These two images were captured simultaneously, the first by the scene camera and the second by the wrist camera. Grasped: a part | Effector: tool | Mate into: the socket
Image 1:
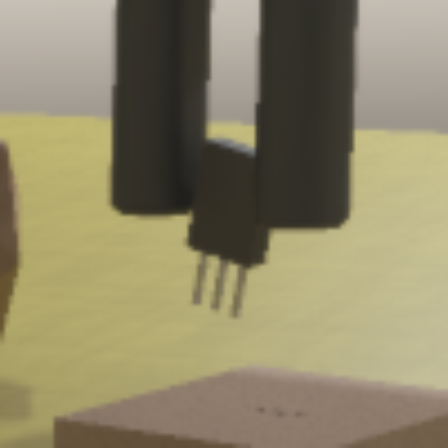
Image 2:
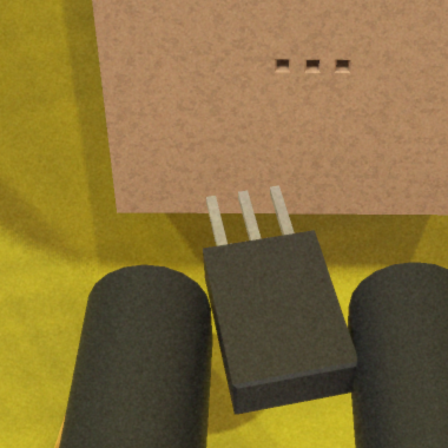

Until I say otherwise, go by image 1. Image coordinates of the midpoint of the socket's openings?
[279, 412]

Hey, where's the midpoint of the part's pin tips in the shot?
[215, 310]

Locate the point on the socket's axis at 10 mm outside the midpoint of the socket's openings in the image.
[280, 347]

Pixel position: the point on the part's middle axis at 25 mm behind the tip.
[243, 152]

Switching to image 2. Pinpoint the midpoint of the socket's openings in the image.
[312, 66]

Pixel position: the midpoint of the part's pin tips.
[242, 194]

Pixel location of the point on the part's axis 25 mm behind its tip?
[294, 383]

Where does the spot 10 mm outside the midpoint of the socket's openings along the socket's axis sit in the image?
[315, 119]

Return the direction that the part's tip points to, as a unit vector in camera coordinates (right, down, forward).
[-0.22, -0.64, 0.73]

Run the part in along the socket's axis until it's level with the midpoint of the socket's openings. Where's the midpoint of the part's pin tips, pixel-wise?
[245, 105]

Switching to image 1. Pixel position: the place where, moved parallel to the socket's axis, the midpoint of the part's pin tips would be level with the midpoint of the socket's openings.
[214, 412]

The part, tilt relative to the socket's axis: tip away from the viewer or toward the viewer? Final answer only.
away

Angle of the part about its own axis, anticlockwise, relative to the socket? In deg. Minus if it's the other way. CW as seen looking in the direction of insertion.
+1.3

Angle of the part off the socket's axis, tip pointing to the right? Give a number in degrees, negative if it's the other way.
-9.4

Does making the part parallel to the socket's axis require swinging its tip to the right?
yes

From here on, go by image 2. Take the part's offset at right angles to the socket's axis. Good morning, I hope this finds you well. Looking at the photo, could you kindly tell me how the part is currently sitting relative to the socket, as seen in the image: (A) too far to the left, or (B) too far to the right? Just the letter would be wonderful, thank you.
A

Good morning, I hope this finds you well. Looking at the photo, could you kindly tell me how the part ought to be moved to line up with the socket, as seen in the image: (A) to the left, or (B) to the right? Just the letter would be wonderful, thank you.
B
